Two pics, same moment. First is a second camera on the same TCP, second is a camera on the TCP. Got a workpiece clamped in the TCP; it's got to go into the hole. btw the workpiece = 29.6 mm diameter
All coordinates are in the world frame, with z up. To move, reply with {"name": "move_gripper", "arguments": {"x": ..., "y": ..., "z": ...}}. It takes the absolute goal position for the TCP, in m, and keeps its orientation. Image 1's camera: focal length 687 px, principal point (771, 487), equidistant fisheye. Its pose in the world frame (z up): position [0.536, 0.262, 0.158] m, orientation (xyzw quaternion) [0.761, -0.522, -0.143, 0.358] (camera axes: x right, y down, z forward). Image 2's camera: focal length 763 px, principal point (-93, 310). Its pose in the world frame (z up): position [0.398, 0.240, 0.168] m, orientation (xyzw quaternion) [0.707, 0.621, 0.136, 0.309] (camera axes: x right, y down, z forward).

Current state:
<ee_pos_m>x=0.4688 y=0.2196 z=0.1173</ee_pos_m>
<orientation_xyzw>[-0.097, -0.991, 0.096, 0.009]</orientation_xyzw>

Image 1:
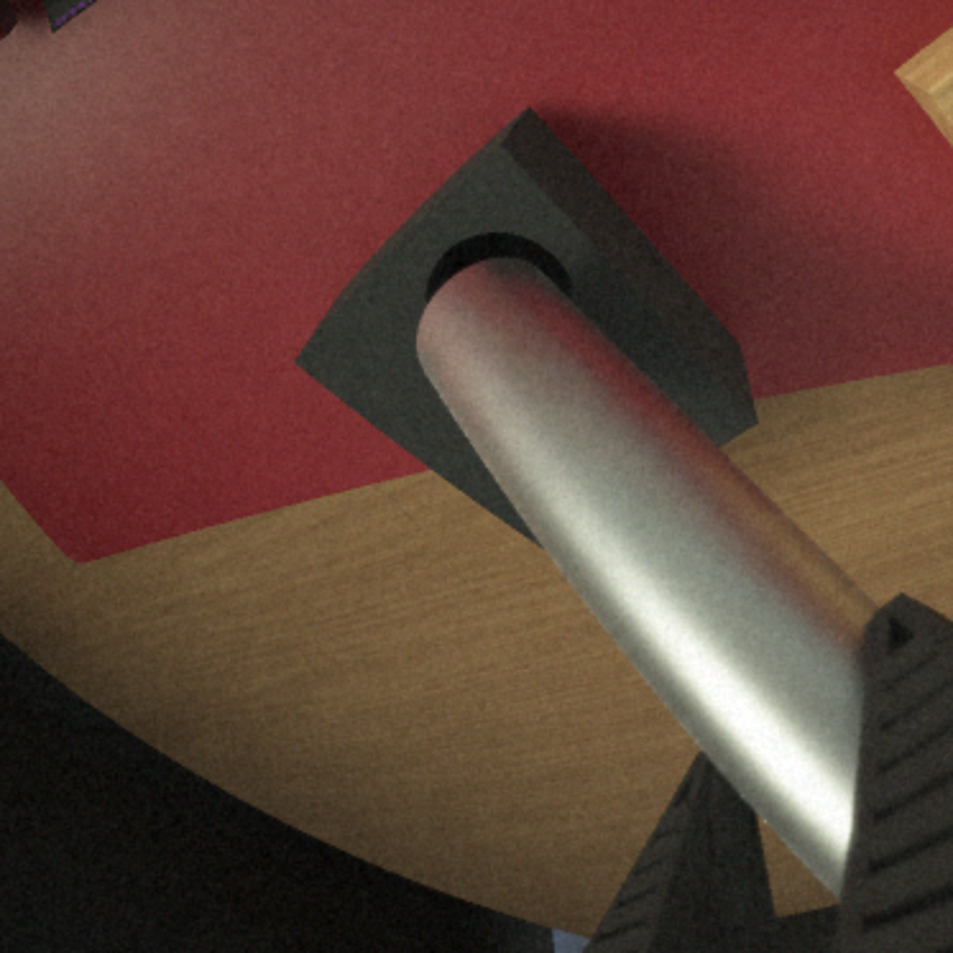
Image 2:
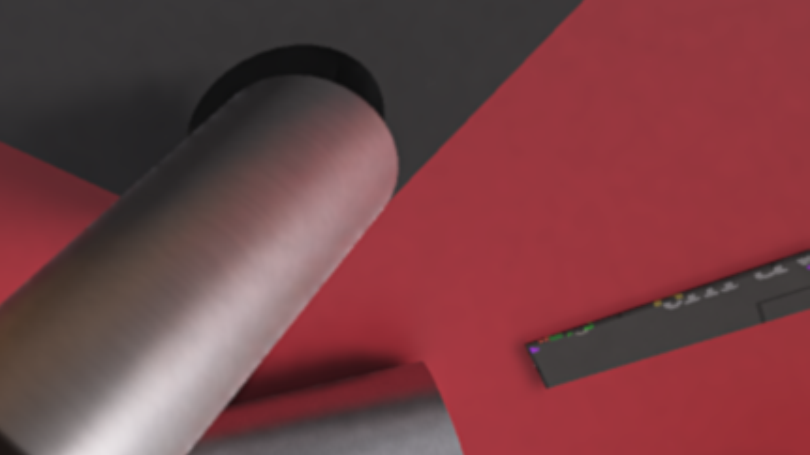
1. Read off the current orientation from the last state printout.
[-0.097, -0.991, 0.096, 0.009]
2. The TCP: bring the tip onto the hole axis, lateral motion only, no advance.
{"name": "move_gripper", "arguments": {"x": 0.4687, "y": 0.2189, "z": 0.1173}}
